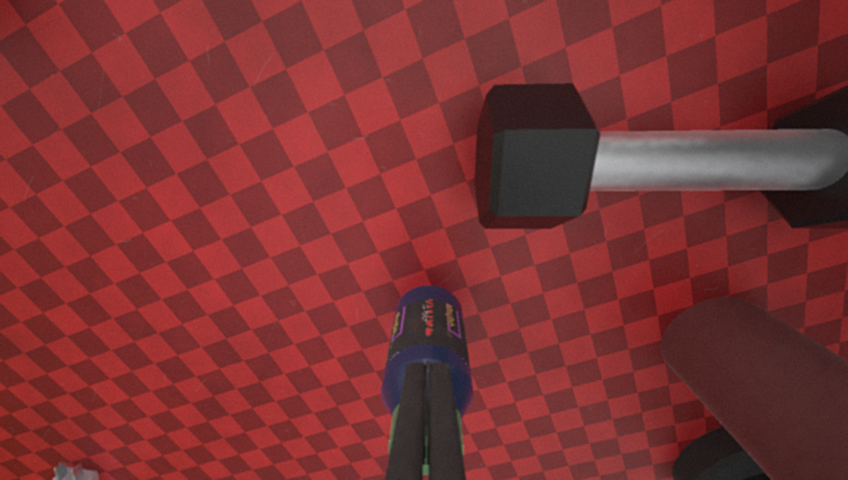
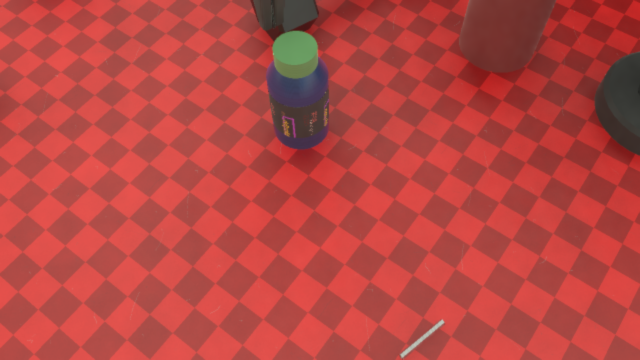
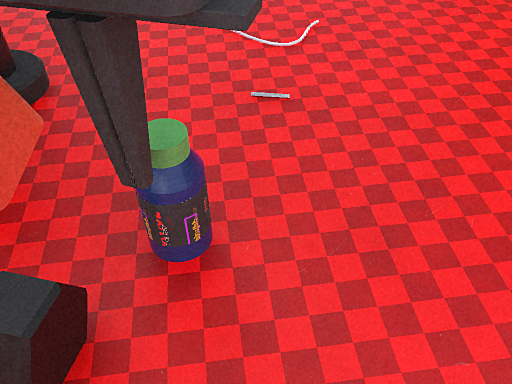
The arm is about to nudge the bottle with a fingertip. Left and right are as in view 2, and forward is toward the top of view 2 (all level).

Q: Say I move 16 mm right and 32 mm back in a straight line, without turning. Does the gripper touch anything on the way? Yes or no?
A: Yes
